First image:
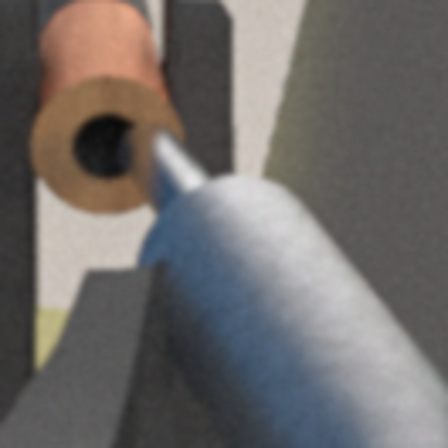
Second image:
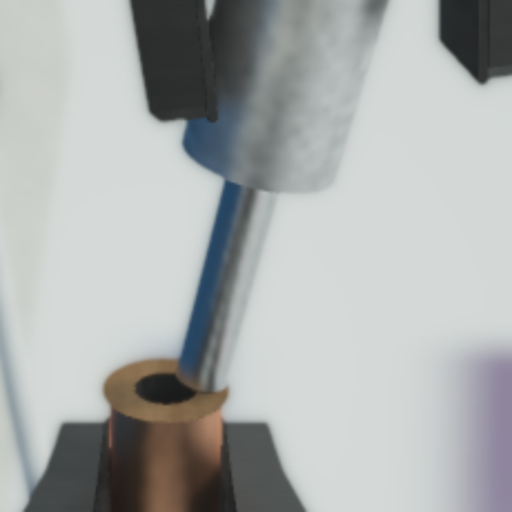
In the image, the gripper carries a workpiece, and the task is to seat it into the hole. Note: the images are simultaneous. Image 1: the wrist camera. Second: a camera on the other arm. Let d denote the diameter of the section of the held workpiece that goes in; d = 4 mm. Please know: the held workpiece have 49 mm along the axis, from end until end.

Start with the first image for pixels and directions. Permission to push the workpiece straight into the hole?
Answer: No. Tilt the workpiece's tail end 11° to the left and 3° nearer to the camera, pivoting on its tip. Shift the workpiece 2.5 mm to the left. Then push it straight in.
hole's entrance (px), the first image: [108, 146]
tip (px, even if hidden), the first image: [147, 147]
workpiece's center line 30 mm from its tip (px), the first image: [294, 362]
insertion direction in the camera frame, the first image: [-0.15, -0.37, 0.92]
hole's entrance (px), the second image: [166, 388]
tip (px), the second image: [199, 383]
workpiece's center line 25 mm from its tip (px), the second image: [285, 58]
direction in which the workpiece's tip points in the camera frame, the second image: [-0.21, 0.84, 0.51]
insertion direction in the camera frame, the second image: [-0.01, 0.87, 0.50]
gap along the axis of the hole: 0.4 mm
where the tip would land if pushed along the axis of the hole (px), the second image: [199, 388]
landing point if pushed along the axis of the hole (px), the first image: [147, 145]
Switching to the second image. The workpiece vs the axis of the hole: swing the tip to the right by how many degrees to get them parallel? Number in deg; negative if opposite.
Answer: 11
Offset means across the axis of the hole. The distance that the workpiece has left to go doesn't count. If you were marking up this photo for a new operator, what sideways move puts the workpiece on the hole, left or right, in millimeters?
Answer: Left, 2.5 mm
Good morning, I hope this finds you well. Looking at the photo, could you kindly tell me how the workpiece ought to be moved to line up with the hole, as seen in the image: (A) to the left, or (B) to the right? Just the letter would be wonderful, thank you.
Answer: A
